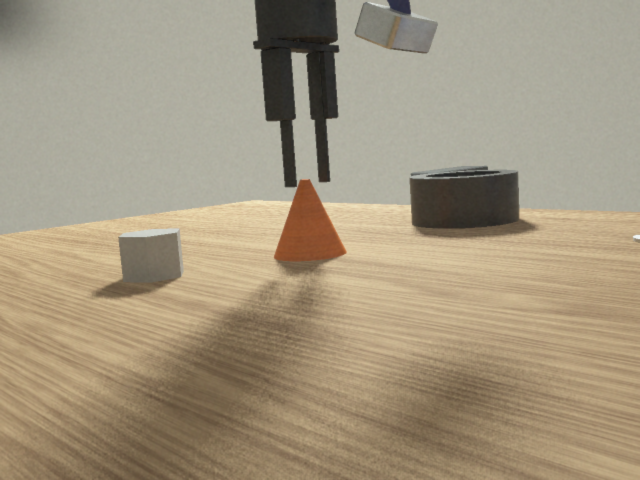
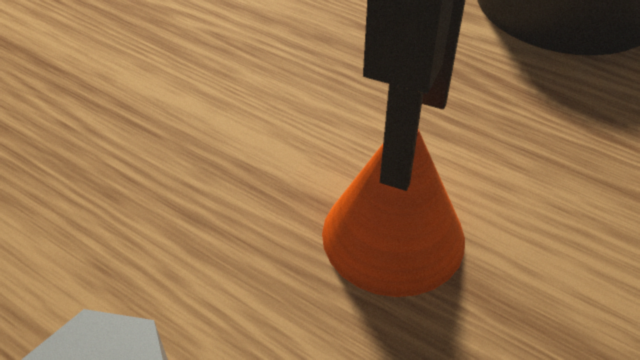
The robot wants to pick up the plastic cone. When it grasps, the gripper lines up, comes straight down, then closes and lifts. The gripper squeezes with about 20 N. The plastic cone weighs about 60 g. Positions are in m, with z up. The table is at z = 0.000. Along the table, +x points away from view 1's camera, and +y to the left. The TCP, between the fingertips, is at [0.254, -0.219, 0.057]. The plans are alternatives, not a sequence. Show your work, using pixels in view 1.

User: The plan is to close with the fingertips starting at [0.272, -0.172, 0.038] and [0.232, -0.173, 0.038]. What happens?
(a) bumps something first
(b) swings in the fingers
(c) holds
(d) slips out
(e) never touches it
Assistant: Open fingertips: [253, 210] and [250, 215]
Their height above the table: 0.038 m
Way in: clear.
Between the pads: nothing. They close 0.025 m to the side of it.
Answer: e

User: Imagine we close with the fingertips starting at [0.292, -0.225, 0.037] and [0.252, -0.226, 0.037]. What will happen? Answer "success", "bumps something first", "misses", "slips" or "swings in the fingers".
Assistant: Open fingertips: [317, 204] and [318, 208]
Their height above the table: 0.037 m
Way in: a finger hits the plastic cone at [311, 188].
Answer: bumps something first

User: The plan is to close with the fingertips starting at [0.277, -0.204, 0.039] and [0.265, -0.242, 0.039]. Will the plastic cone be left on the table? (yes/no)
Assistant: Open fingertips: [293, 206] and [338, 204]
Their height above the table: 0.039 m
Way in: clear.
The fingers overlap it by 0.006 m from their tips.
They only catch its edge, so the first finger pushes it aside.
Answer: yes

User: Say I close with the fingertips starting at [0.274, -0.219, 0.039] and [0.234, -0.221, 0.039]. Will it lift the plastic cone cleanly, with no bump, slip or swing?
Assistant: Open fingertips: [310, 204] and [311, 209]
Their height above the table: 0.039 m
Way in: clear.
The fingers overlap it by 0.022 m from their tips.
Width at the pads: 0.026 m
Once gripped, the pads press on it about 25° from head-on.
Weight: about 60 g
Center of mass: [308, 233], 0.004 m horizontally from the middle of where it's gripped
The pads can hold that.
Answer: Yes

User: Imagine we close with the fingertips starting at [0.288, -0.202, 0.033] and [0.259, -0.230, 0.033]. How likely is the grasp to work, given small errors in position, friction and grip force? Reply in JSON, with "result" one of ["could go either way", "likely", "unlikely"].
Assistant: Open fingertips: [291, 212] and [323, 213]
Their height above the table: 0.033 m
Way in: a finger hits the plastic cone at [318, 197].
Answer: {"result": "unlikely"}

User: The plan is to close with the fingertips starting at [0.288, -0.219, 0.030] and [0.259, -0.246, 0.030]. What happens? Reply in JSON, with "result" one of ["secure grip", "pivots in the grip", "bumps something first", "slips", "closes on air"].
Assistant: Open fingertips: [311, 214] and [344, 215]
Their height above the table: 0.030 m
Way in: clear.
Between the pads: nothing. They close 0.001 m to the side of it.
Answer: {"result": "closes on air"}
